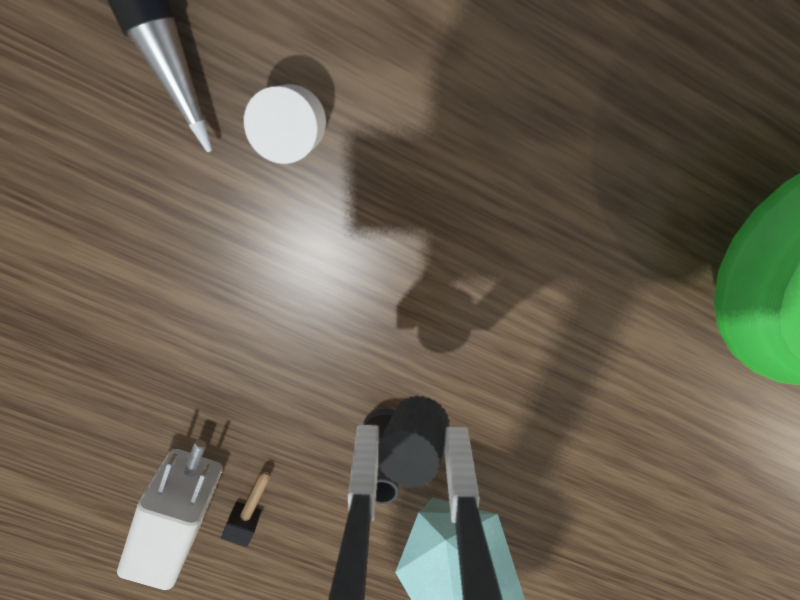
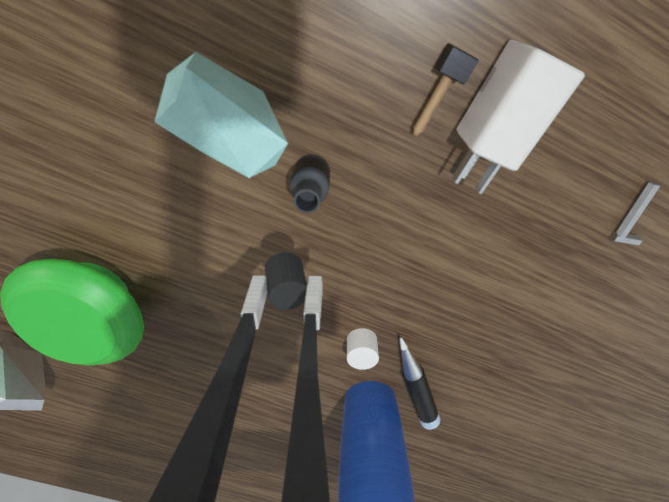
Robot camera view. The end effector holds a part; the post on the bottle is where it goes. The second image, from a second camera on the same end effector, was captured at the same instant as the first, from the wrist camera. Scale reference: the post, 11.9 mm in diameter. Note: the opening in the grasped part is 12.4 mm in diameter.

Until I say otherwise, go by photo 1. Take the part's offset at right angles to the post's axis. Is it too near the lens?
Yes

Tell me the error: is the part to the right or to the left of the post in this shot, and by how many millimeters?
To the right, 13 millimeters

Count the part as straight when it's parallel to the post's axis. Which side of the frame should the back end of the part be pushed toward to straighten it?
Right

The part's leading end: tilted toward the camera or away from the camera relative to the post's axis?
Away

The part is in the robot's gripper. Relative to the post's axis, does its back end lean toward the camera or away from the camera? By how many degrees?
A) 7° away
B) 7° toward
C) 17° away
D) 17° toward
B

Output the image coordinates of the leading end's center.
(421, 421)

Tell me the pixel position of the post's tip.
(381, 492)

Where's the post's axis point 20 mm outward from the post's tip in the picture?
(378, 542)

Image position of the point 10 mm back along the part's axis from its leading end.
(414, 439)

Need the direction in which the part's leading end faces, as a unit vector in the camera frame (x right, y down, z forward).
[0.24, -0.30, 0.92]

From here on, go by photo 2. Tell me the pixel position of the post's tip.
(306, 201)

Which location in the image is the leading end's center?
(283, 266)

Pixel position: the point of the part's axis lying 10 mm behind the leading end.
(286, 280)

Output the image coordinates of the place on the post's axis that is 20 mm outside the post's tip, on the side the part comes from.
(303, 223)

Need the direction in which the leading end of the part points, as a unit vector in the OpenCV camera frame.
[-0.20, -0.63, 0.75]

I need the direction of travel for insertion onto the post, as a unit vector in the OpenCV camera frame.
[0.03, -0.55, 0.84]

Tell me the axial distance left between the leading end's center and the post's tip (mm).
3 mm

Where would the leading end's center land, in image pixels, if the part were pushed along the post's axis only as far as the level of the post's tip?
(284, 263)

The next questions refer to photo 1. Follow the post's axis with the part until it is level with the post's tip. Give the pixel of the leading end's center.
(421, 416)

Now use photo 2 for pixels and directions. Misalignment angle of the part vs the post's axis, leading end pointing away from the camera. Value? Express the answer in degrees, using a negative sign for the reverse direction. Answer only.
-4
